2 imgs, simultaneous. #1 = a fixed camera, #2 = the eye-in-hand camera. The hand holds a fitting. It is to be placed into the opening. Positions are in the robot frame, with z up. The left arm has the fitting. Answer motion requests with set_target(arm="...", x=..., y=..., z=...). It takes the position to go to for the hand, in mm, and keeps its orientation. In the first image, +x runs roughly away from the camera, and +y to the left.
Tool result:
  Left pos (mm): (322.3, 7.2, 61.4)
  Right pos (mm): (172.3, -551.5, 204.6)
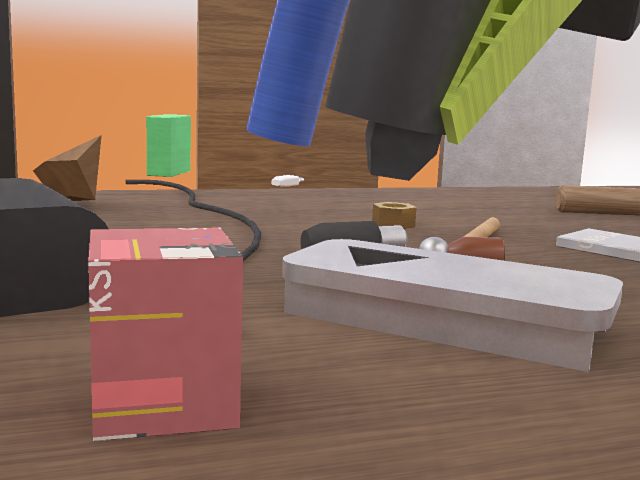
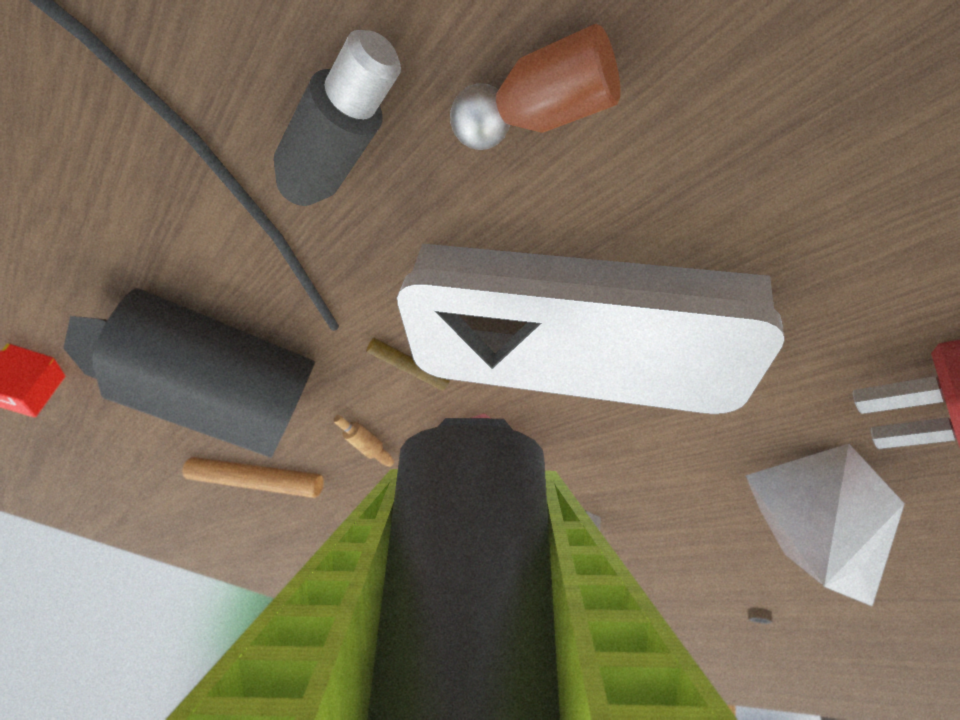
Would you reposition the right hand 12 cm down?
set_target(arm="right", x=172.3, y=-551.5, z=84.6)
